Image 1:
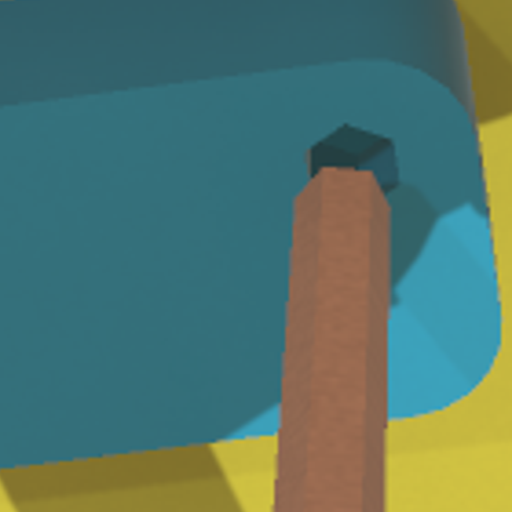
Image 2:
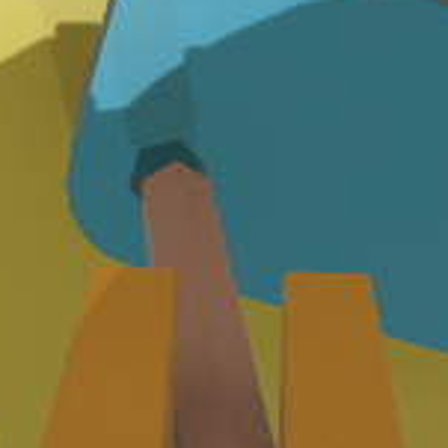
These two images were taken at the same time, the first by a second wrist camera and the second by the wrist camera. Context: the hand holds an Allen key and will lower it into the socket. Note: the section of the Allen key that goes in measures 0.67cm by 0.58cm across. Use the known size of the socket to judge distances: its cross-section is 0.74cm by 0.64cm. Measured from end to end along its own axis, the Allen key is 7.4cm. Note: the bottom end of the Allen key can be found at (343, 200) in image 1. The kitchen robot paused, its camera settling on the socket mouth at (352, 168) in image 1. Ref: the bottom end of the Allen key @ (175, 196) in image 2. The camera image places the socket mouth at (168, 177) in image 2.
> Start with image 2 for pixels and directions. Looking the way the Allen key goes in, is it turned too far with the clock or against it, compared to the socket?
Against it
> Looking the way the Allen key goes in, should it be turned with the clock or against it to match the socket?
With it
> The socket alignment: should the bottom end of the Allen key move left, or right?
Left
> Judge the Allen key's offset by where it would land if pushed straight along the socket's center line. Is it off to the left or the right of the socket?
right
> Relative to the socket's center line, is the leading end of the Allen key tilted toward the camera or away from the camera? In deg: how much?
1° away
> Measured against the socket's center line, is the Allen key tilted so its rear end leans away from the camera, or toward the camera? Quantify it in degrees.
1° toward
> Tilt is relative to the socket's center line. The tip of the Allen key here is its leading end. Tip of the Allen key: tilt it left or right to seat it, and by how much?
Right by 3°
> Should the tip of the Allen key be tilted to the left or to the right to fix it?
The tip should be tilted to the right.
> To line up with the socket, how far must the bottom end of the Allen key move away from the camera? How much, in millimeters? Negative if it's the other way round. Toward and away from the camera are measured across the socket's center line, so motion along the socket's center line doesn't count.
0
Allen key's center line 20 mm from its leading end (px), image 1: (335, 376)
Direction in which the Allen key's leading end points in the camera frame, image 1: [0.03, -0.43, 0.90]
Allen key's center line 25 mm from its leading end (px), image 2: (193, 290)
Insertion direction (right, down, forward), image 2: [-0.04, -0.07, 1.00]
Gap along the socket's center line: 4 mm
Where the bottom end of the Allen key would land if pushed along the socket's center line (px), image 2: (175, 181)
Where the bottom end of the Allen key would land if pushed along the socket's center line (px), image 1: (342, 167)
